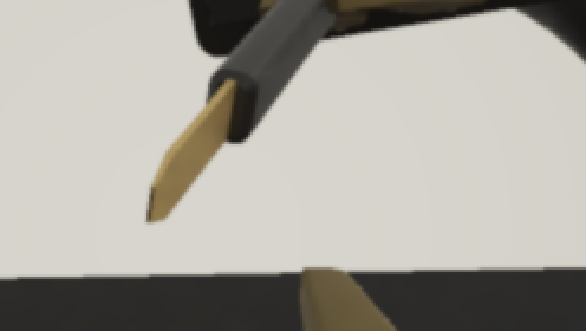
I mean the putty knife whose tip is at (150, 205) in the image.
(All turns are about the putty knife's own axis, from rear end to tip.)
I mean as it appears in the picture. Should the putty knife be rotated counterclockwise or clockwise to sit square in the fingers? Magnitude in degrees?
24 degrees counterclockwise
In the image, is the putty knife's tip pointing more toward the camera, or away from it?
toward
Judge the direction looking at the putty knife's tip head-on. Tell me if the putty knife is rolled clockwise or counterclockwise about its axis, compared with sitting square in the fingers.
clockwise
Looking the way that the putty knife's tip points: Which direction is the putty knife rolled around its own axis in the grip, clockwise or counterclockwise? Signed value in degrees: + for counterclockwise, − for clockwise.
24
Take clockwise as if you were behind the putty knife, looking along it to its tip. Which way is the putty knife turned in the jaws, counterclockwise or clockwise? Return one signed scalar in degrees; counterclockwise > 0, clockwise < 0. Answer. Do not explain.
24
